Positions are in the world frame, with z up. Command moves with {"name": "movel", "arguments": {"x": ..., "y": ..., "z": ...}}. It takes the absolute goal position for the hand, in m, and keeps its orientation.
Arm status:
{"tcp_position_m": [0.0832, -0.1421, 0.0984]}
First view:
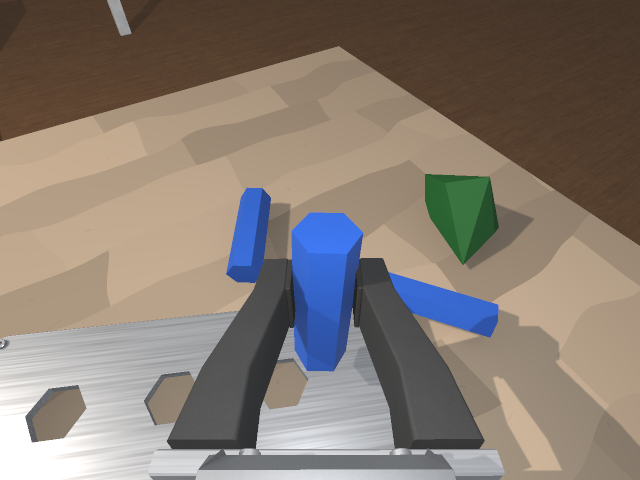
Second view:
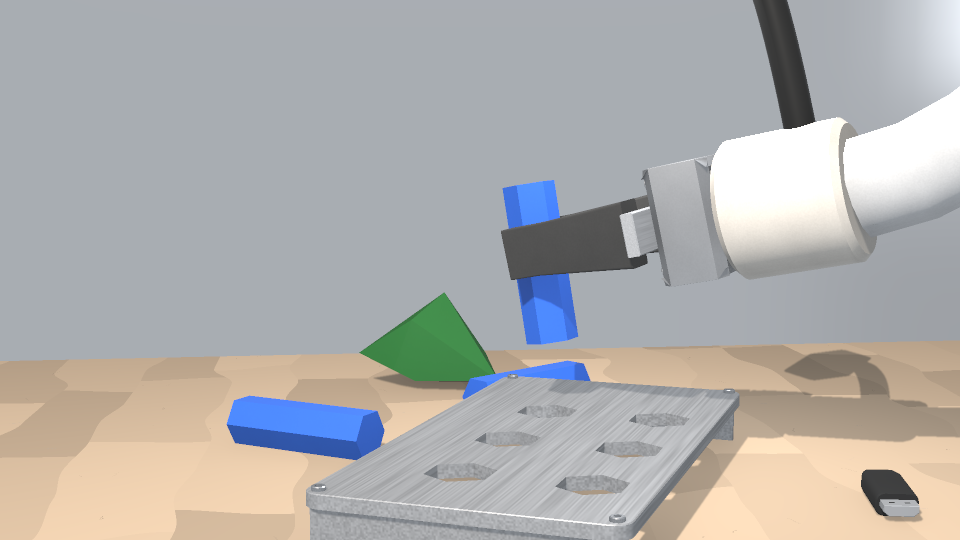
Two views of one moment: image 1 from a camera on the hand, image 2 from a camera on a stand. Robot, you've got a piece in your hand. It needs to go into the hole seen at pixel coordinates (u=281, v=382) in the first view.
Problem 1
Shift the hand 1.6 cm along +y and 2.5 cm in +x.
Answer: {"name": "movel", "arguments": {"x": 0.1082, "y": -0.1261, "z": 0.0984}}
